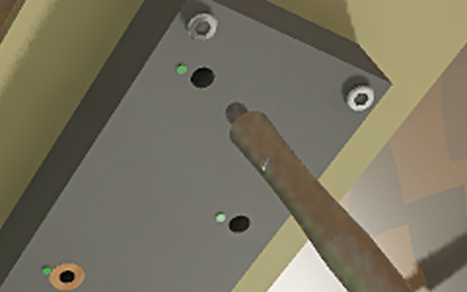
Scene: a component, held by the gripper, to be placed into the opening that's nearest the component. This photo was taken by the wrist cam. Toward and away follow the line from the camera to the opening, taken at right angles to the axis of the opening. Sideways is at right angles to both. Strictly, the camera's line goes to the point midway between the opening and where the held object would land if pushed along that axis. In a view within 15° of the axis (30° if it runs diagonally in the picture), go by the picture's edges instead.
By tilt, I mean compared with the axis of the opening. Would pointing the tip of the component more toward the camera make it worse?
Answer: Yes
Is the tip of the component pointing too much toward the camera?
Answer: Yes
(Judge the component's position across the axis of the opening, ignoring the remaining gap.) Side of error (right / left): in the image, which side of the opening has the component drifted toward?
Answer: Right
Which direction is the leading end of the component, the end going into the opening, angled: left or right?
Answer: left
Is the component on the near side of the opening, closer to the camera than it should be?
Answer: No
